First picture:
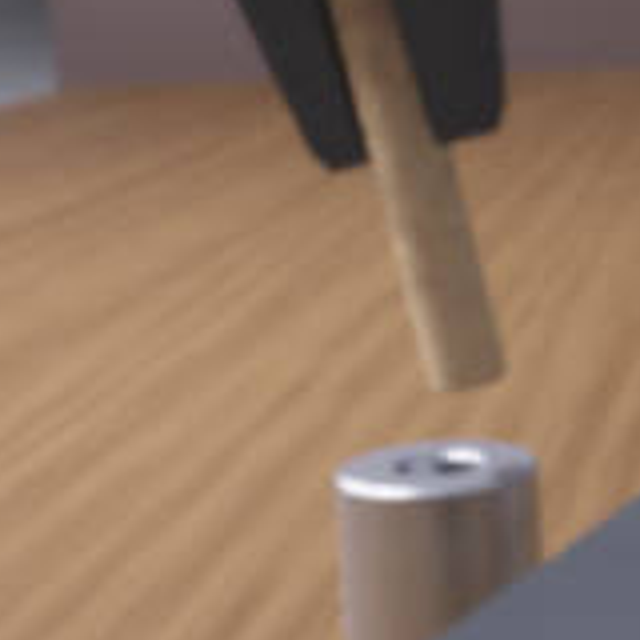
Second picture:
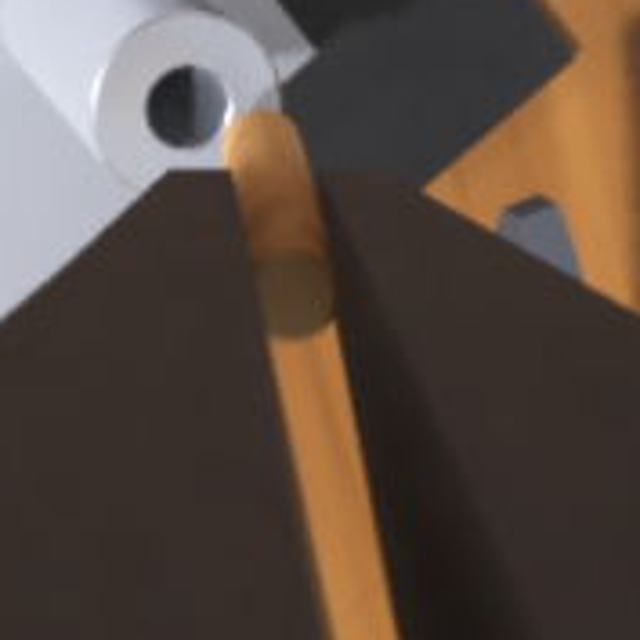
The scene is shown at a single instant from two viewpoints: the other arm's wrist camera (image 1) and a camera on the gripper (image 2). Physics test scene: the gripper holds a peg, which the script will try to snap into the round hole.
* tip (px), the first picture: x=472, y=385
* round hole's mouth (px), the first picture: x=437, y=464
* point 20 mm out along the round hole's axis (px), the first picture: x=422, y=205
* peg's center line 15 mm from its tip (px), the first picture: x=421, y=191
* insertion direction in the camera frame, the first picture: [0.03, 0.99, 0.14]
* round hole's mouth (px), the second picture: x=187, y=108
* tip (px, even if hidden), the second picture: x=261, y=145
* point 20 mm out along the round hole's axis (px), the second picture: x=256, y=169
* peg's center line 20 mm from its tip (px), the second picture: x=275, y=214
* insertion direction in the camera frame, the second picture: [-0.22, -0.13, 0.97]
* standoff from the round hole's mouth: 6.6 mm
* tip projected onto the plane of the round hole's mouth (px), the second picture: x=238, y=126
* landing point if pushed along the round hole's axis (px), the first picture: x=477, y=472

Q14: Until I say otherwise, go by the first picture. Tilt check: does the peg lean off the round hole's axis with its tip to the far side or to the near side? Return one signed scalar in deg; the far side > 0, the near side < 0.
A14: -6

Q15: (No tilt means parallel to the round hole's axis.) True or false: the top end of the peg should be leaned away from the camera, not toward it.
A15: False

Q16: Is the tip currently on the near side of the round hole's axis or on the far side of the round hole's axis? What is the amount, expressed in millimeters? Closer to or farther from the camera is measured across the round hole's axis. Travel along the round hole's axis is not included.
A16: near side, 3.3 mm

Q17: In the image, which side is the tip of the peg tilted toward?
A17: Right

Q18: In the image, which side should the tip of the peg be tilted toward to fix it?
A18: Left

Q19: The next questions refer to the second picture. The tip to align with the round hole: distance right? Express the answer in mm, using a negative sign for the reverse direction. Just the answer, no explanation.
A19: -4.1
